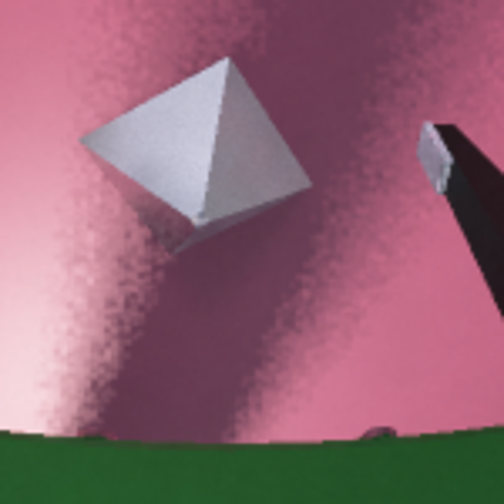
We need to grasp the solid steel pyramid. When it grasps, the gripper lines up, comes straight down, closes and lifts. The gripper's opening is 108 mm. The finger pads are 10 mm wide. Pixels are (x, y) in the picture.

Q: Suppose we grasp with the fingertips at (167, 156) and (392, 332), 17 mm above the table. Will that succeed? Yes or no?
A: No
